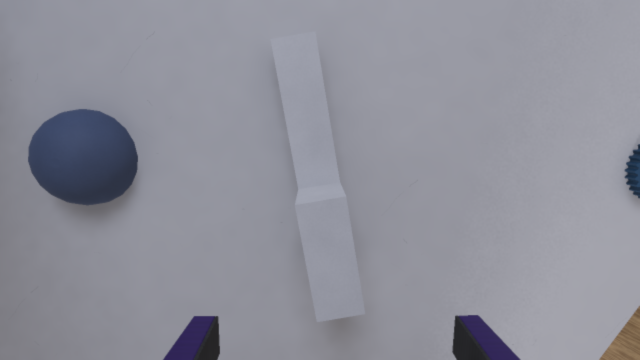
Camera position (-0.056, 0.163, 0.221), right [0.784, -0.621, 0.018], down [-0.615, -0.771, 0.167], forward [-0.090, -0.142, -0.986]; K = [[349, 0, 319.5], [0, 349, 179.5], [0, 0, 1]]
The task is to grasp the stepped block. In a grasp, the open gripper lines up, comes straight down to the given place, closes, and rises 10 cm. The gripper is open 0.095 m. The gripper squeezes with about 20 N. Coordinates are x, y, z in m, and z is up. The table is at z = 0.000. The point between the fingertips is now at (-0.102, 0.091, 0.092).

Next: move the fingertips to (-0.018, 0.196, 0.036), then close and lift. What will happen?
The fingers miss it, and close on air.

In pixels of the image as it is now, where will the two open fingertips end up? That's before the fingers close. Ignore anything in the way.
(237, 19) and (427, 22)

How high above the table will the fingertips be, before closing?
0.036 m

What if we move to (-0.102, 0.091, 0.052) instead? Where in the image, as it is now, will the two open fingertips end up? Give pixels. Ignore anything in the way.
(240, 287) and (422, 287)

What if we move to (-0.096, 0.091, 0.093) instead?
(229, 327) and (465, 326)

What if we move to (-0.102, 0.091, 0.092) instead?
(219, 335) and (453, 334)

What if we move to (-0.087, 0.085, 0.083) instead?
(260, 310) and (480, 309)
